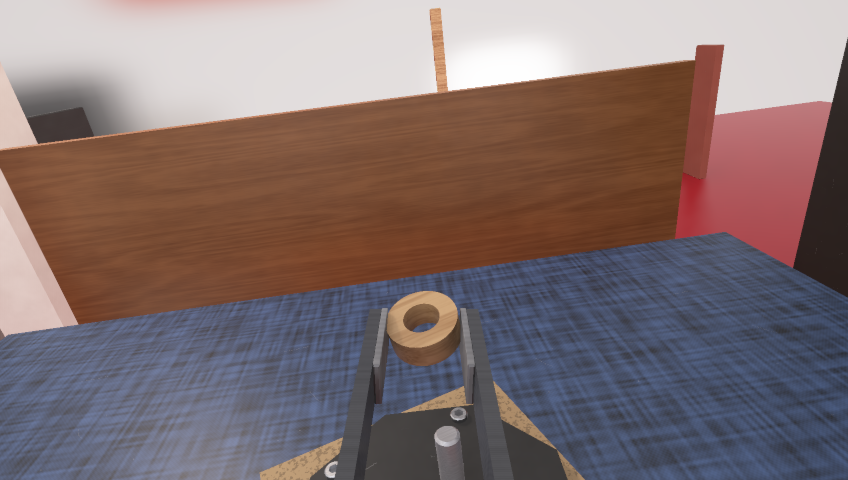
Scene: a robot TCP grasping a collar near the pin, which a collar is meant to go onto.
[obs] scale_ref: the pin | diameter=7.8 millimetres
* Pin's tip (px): (446, 433)
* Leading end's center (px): (426, 336)
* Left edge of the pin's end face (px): (437, 435)
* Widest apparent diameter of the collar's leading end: 71 px
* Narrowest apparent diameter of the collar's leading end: 55 px
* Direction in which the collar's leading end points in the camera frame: [0.19, 0.77, 0.61]
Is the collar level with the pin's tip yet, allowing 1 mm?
No
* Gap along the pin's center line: 25 mm
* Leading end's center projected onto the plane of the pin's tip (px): (435, 397)
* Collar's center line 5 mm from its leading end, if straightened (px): (425, 323)
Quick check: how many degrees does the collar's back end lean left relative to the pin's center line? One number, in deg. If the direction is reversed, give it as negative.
6
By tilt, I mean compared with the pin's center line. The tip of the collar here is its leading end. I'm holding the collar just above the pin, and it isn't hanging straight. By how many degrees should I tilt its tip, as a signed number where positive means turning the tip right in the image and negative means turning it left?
-6°
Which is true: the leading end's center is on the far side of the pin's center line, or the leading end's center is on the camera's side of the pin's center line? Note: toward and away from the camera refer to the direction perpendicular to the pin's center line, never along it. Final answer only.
Far side
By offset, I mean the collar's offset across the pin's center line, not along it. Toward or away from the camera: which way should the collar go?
Toward the camera
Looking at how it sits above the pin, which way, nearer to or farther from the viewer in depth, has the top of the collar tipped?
Toward the viewer
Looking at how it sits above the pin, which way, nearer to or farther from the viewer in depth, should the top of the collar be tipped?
Away from the viewer
